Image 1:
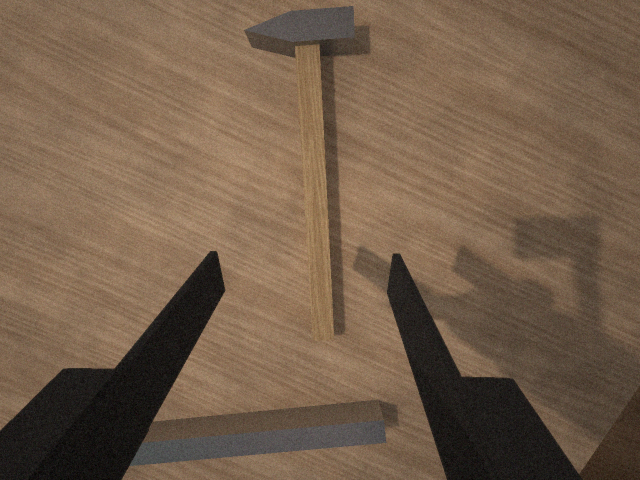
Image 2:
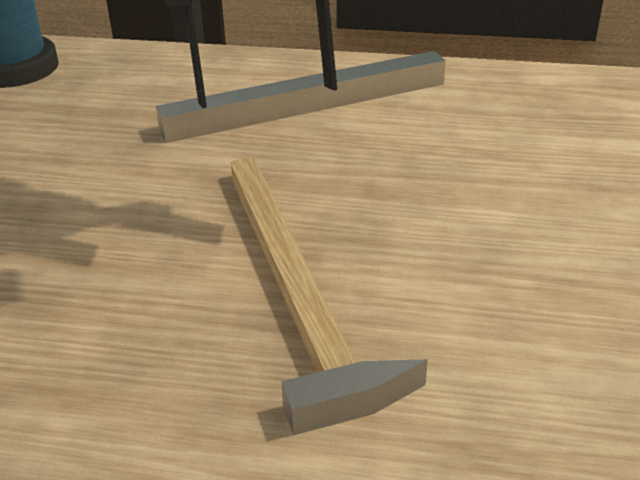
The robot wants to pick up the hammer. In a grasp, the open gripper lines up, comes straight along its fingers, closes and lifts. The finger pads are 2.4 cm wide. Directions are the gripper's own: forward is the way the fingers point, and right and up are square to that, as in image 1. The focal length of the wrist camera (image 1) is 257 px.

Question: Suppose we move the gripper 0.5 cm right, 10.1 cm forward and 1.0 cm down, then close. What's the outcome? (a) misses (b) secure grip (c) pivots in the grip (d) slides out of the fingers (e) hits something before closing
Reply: c

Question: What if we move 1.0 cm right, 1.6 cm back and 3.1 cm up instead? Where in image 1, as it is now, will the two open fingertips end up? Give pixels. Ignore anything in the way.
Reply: (218, 229) and (433, 231)

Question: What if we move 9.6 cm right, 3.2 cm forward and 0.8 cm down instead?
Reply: (397, 255) and (534, 256)
